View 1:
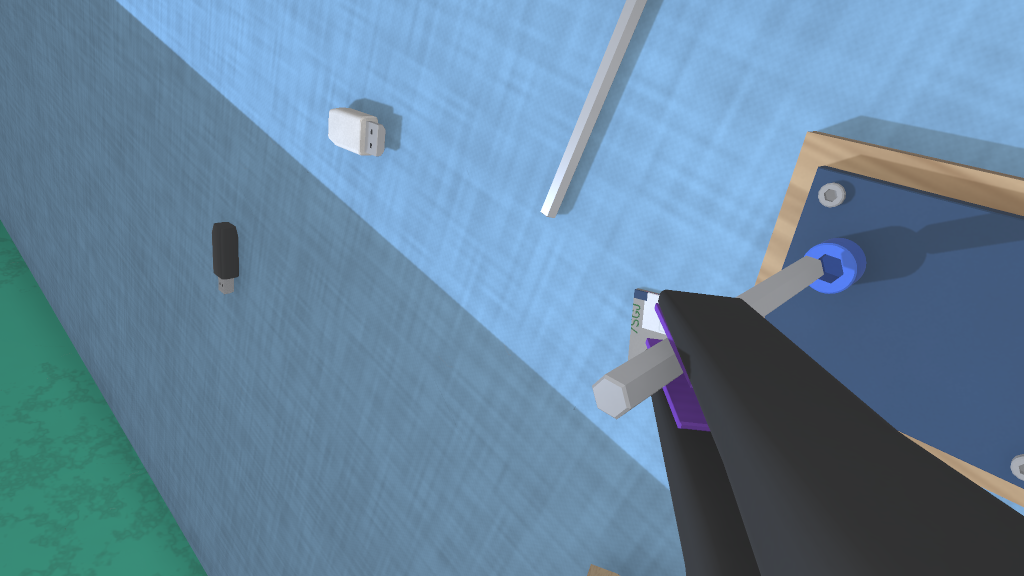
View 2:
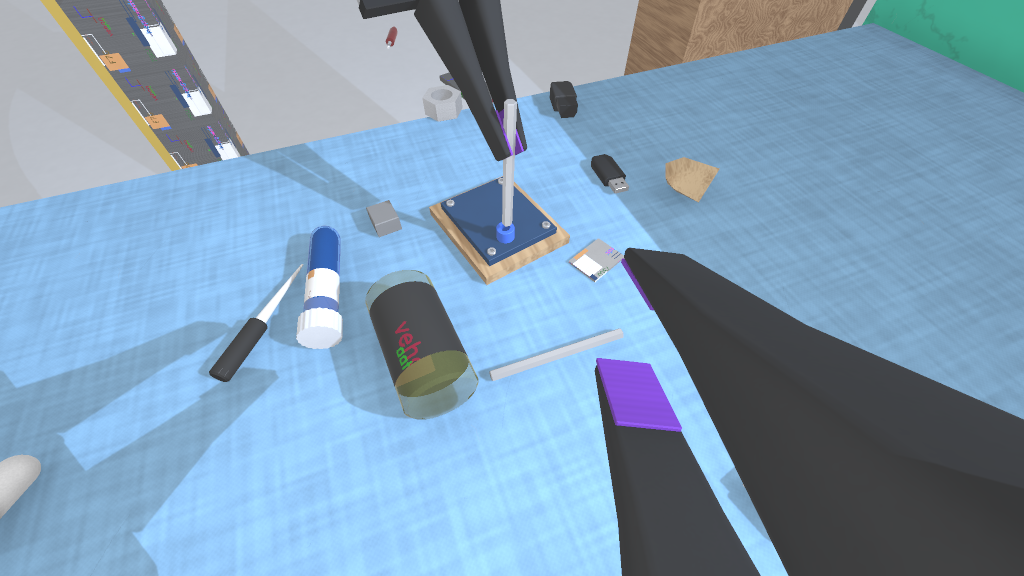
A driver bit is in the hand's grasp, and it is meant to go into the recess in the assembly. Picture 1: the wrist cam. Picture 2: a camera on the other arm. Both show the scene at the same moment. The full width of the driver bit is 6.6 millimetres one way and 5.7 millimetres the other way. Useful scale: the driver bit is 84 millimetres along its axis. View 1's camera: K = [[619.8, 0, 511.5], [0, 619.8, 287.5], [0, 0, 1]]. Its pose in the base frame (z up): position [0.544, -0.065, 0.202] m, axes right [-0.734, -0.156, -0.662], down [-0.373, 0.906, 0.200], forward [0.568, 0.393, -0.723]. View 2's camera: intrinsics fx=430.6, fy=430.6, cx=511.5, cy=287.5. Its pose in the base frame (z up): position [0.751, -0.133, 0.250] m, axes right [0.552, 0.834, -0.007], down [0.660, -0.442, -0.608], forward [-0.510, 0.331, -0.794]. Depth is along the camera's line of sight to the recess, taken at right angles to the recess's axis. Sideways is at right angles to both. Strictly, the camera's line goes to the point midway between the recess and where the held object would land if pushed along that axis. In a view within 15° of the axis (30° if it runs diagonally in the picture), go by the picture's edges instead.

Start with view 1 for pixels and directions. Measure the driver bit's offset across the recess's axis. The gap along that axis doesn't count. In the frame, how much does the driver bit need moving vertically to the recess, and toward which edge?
2.1 mm, toward the bottom edge

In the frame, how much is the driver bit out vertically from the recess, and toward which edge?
2.1 mm, toward the top edge

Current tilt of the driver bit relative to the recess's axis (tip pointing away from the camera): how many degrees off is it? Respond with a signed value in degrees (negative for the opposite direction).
-2

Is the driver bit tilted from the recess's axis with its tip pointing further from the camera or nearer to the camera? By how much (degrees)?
Nearer, 2°

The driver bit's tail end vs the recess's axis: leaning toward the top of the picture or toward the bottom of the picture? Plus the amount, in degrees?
Down, 1°

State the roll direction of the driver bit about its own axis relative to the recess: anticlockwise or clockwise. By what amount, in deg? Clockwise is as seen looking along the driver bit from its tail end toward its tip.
0°

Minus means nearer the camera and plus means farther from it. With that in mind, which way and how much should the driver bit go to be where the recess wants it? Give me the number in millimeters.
-1.4 mm

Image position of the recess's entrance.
(827, 268)

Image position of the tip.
(810, 268)

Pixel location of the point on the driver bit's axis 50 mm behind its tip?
(716, 329)

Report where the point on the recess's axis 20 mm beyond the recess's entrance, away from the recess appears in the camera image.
(800, 285)

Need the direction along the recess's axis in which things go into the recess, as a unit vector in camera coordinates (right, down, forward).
[0.66, -0.20, 0.72]

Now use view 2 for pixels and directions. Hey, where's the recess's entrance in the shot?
(505, 227)

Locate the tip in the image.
(507, 223)

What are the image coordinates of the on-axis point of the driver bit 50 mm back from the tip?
(508, 158)

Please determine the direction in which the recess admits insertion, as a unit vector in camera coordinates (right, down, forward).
[0.01, 0.61, 0.79]

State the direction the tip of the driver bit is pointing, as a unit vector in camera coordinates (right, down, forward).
[-0.03, 0.62, 0.78]

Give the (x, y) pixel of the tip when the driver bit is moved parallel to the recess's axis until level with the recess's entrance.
(507, 229)

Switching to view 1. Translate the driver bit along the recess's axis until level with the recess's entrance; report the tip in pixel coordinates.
(817, 264)

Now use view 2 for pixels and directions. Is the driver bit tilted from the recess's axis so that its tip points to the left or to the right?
Left

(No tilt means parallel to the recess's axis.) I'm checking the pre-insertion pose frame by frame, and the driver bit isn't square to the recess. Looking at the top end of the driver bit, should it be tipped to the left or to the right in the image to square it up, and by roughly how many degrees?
To the left, about 2°
